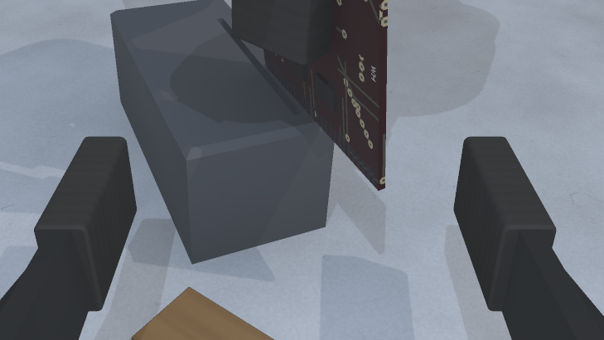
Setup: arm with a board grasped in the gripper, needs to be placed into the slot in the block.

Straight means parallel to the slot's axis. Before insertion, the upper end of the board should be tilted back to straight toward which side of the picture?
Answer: Right

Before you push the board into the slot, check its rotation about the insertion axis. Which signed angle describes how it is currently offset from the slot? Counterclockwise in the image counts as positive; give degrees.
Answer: +2°

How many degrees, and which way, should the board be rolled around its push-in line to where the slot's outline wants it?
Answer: 2° clockwise.

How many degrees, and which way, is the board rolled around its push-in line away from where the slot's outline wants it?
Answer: 2° counterclockwise.

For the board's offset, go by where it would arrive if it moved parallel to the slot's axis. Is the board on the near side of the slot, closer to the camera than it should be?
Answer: Yes

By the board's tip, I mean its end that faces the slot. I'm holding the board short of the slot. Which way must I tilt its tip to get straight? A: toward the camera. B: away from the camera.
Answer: A

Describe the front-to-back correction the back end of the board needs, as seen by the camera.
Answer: Leaning away from the camera

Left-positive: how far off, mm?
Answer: -16.4 mm
